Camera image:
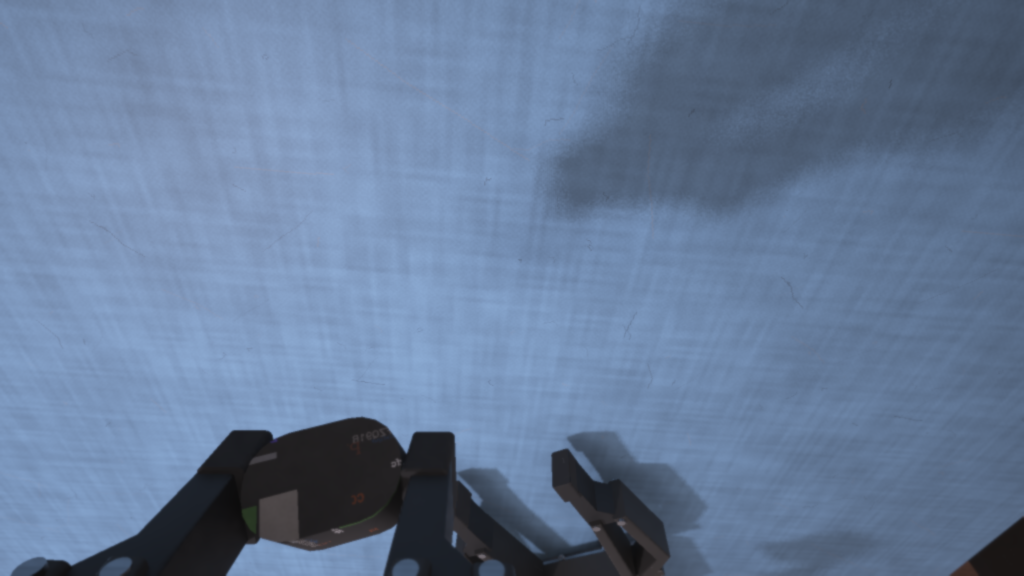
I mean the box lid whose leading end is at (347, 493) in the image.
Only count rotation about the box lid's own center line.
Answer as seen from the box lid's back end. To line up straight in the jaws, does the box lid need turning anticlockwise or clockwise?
Clockwise

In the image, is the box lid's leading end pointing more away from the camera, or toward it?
Away

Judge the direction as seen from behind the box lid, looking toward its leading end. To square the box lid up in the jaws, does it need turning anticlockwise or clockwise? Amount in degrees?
Clockwise, 15°
